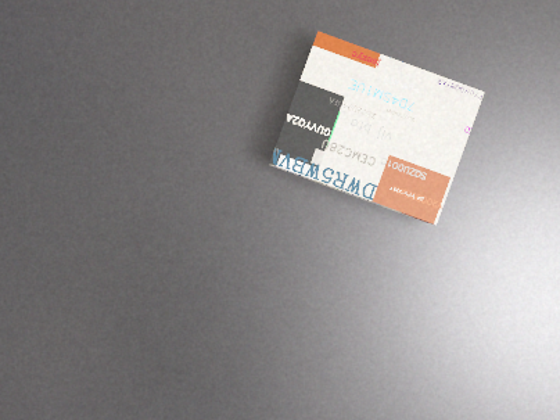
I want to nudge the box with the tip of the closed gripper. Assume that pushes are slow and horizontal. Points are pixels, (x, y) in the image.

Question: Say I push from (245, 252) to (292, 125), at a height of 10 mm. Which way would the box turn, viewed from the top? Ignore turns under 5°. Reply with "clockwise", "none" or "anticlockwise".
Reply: clockwise
